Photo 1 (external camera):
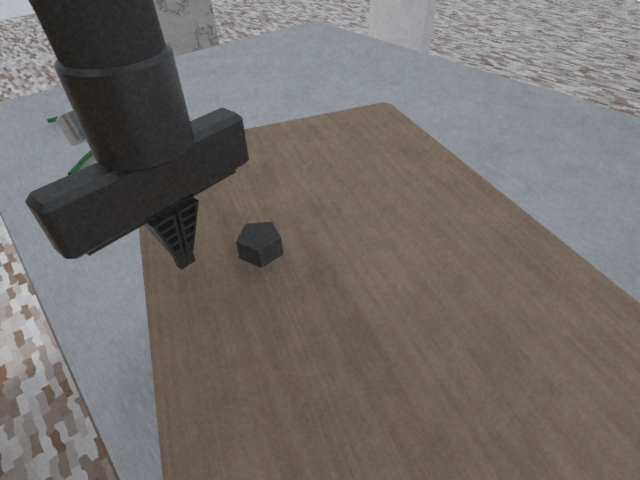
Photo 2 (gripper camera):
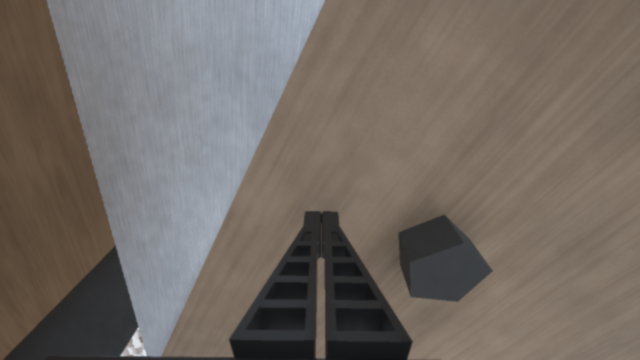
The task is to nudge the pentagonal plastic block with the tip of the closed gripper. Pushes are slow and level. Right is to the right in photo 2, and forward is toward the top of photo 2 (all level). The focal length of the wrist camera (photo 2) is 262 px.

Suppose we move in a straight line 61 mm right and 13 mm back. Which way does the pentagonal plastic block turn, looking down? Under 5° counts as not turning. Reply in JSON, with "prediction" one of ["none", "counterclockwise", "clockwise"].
{"prediction": "clockwise"}

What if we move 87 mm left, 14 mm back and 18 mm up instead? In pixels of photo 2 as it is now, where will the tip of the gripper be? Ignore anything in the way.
(122, 268)
